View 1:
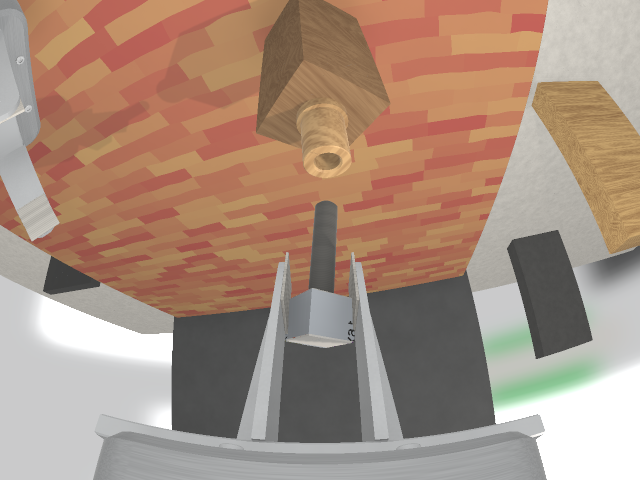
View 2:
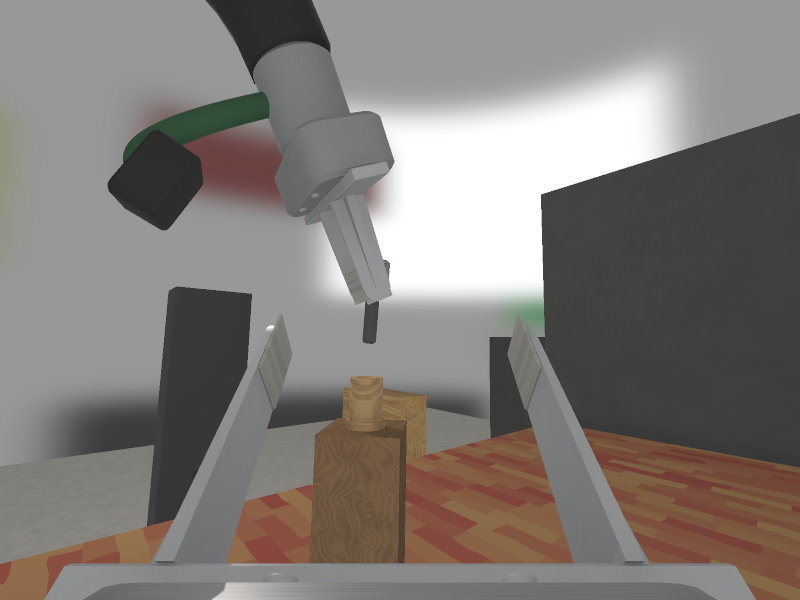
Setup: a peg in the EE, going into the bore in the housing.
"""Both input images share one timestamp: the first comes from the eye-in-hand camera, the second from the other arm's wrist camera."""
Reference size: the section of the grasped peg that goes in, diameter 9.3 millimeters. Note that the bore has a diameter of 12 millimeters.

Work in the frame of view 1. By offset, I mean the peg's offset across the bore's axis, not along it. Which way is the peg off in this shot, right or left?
It's off to the left.

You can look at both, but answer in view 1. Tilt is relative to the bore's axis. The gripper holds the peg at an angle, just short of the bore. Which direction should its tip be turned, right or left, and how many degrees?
Left, 8 degrees

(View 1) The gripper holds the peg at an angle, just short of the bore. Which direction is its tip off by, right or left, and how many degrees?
Right, 8 degrees
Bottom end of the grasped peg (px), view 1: (326, 205)
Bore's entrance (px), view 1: (327, 163)
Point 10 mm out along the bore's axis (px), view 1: (329, 180)
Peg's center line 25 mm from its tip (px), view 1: (323, 260)
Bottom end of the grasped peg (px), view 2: (369, 343)
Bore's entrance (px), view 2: (366, 377)
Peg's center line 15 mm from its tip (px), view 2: (370, 320)
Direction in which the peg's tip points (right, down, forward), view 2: [-0.08, 1.00, 0.01]
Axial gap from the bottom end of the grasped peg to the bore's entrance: 23.0 mm
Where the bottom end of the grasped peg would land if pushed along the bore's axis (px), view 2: (368, 377)
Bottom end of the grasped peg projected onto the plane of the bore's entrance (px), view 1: (322, 163)
